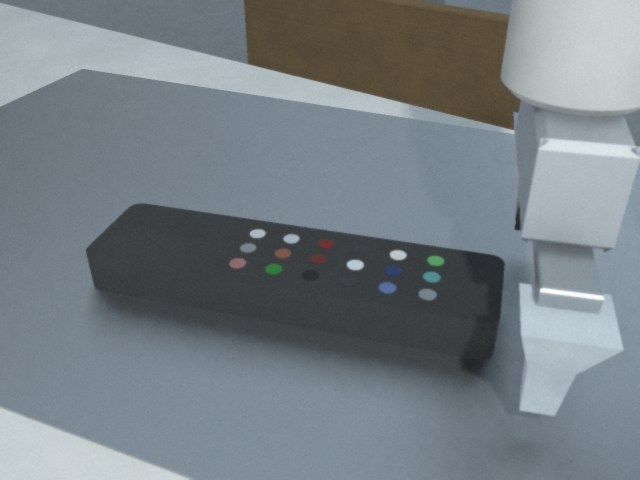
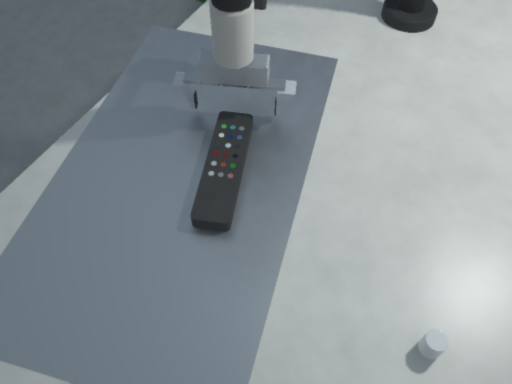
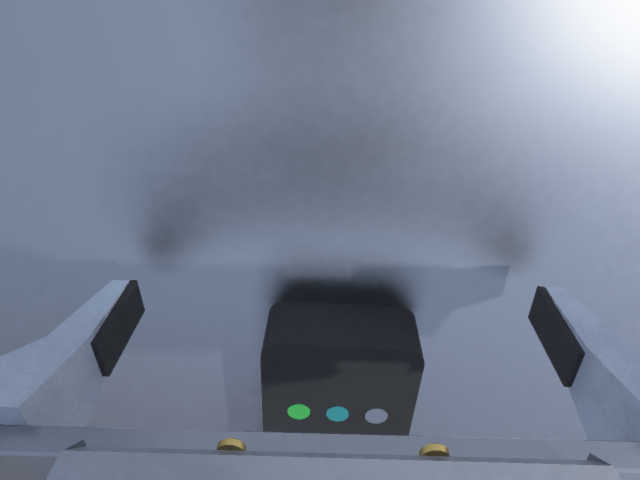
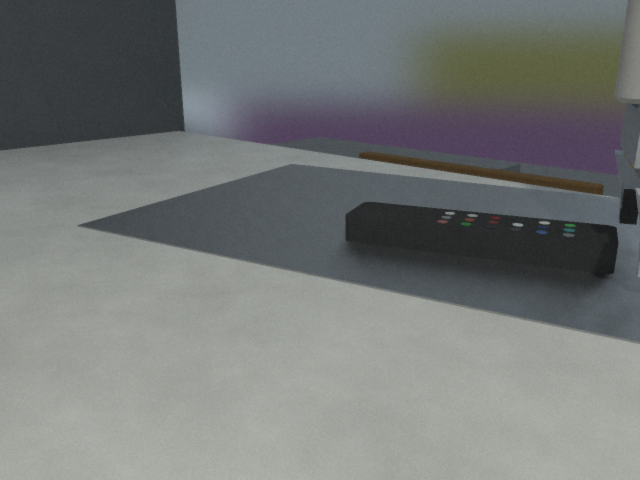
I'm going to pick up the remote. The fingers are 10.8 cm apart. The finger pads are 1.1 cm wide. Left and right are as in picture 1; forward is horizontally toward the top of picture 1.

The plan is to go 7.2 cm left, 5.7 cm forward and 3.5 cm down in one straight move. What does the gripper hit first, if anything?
The table
